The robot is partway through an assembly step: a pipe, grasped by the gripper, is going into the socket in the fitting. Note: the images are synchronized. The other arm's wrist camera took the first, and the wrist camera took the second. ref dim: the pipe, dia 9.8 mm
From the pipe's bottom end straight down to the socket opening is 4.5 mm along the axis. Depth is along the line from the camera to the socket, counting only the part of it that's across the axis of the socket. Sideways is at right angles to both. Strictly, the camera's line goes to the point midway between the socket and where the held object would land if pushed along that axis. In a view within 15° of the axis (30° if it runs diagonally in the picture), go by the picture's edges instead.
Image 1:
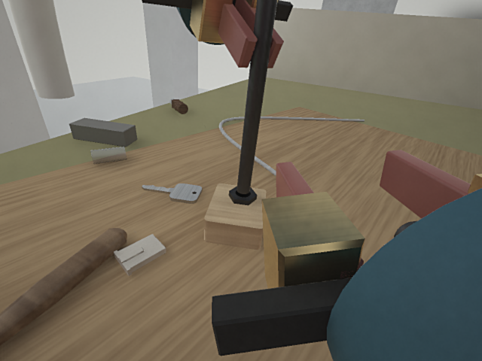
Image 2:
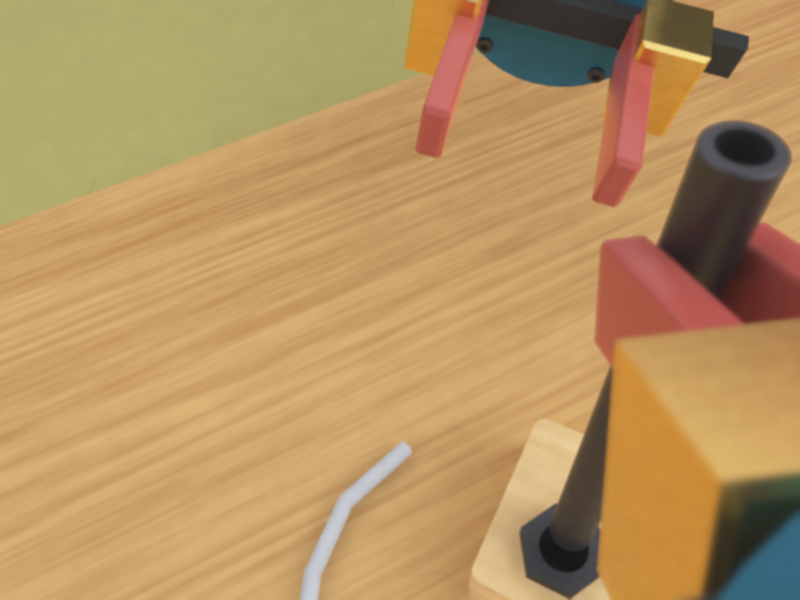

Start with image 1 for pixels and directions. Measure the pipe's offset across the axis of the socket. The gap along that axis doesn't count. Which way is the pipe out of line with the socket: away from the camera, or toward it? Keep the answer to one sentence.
It is out of line toward the camera.

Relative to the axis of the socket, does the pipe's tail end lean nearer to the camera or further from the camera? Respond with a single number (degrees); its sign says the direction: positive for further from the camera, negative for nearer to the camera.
-2.2

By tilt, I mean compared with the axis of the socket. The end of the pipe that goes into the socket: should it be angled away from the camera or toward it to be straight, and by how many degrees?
Toward the camera, 2.2°

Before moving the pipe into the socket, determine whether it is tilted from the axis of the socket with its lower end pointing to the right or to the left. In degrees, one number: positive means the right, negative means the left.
-0.8

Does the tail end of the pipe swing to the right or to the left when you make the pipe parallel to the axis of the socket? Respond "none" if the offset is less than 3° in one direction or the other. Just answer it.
none
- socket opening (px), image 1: [243, 192]
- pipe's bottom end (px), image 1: [243, 190]
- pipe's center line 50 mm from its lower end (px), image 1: [251, 125]
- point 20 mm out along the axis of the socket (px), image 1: [245, 169]
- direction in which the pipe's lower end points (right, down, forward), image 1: [-0.10, 0.83, 0.55]
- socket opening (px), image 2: [564, 547]
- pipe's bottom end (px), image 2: [570, 530]
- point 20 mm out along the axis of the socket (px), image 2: [579, 518]
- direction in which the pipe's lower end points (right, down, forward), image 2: [0.03, 0.62, 0.79]
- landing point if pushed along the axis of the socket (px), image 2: [567, 536]
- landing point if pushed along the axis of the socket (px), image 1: [242, 195]

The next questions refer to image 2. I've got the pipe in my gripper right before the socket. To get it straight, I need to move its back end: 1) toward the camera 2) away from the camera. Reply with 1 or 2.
1

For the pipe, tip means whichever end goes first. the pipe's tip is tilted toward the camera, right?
yes
